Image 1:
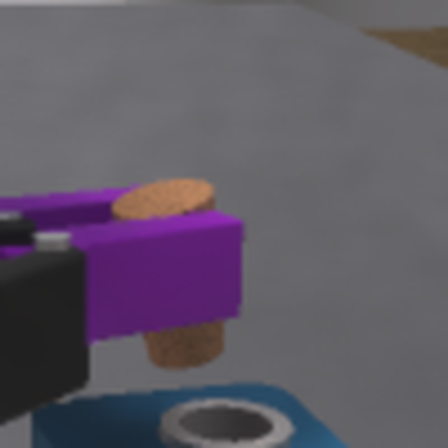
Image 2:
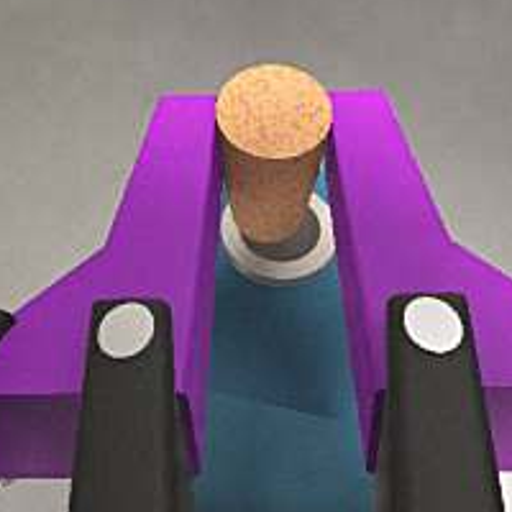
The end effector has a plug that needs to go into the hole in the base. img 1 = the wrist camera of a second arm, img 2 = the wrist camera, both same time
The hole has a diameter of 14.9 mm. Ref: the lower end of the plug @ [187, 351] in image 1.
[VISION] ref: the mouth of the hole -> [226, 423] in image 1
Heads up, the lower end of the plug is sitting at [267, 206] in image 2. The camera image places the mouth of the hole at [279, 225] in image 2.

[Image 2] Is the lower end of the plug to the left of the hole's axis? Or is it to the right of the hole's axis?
Left
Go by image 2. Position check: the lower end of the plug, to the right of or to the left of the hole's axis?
Left
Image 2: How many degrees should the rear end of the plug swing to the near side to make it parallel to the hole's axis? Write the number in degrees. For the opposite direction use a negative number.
-13
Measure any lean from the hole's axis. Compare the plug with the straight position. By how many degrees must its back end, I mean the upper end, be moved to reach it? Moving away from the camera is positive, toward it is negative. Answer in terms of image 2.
+13°
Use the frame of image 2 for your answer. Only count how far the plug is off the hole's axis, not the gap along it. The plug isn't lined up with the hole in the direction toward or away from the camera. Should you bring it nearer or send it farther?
Farther
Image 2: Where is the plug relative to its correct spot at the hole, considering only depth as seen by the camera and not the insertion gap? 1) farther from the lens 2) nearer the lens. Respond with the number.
2
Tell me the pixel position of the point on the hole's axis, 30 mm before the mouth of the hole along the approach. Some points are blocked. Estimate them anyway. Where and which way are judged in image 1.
[239, 240]
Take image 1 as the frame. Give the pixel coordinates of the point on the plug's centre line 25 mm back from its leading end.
[162, 199]
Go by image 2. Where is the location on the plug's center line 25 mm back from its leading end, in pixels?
[273, 109]
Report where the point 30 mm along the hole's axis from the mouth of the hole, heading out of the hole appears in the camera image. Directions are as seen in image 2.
[290, 93]
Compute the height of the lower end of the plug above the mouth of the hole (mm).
12 mm
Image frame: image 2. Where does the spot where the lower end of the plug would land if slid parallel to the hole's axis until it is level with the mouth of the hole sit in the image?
[264, 256]
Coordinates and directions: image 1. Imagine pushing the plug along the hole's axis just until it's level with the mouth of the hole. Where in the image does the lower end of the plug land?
[182, 423]
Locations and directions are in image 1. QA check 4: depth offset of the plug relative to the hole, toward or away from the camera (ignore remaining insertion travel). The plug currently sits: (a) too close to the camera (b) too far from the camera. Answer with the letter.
a
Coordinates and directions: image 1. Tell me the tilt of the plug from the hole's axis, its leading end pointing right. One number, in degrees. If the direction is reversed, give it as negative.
11
